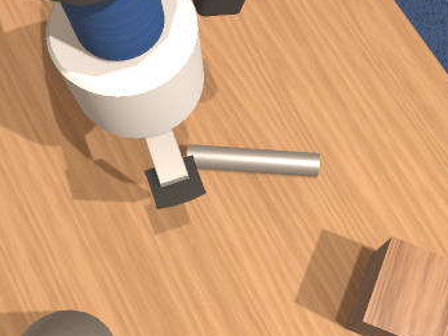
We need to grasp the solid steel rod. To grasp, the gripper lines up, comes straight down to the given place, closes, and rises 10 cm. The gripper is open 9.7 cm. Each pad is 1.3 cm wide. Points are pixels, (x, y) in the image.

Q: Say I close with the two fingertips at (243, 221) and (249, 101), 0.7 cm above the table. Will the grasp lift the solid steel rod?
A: Yes
